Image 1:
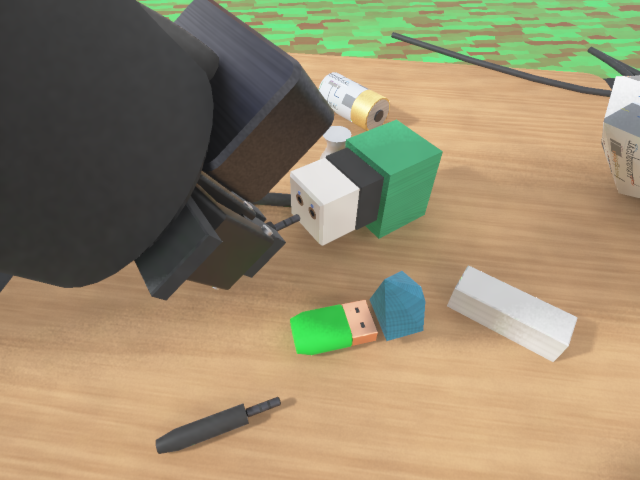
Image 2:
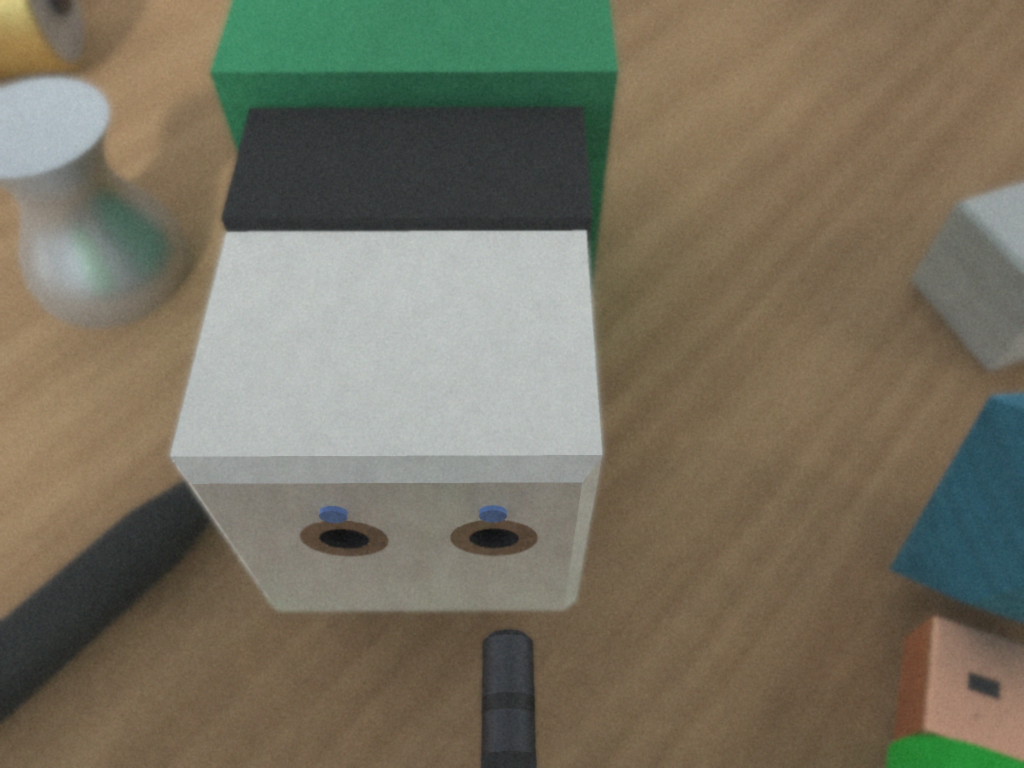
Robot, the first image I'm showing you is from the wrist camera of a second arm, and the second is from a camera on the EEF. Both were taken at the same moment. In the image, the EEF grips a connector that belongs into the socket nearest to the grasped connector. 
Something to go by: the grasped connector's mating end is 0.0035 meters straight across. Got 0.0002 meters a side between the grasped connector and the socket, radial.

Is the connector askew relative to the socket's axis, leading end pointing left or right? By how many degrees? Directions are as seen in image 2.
0°
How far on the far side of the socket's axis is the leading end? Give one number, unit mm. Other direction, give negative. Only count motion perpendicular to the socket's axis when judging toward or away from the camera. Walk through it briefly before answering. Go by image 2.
Image 2: leading end at [507, 634], socket at [494, 538]
Image 1: leading end at [299, 217], socket at [312, 213]
Let g be the gap along the axis, d the offset away from image 2's camera, and s the offset to the right in image 2
s ≈ 1.0 mm
In image 2 it looks 6.5 mm out along the axis: 0.92 g + 0.4 d = 6.5
In image 1 it looks -0.9 mm across the axis (down is positive): 0.64 d + 0.77 s = -0.9
Solving: g = 8.2 mm, d = -2.6 mm
Final answer: -2.6
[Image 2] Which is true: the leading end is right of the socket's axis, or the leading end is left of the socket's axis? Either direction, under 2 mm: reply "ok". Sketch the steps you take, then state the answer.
Leading end at [507, 634], socket at [494, 538]
Gap along the axis ≈ 8.2 mm
Pushed straight in, it lands at [507, 523]
Its miss has a component of 13.6 px right
Scale that way ≈ 13.36 px/mm
Offset = 13.6 / 13.36 = 1.0 mm
Final answer: ok
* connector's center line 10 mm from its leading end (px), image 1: [280, 225]
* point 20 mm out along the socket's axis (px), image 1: [276, 229]
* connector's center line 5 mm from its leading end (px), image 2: [508, 711]
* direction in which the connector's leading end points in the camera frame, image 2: [-0.01, -0.84, 0.55]
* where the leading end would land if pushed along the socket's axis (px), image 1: [313, 210]
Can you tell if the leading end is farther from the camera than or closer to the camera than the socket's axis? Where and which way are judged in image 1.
closer
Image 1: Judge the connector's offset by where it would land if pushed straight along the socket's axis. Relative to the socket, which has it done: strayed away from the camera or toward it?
toward
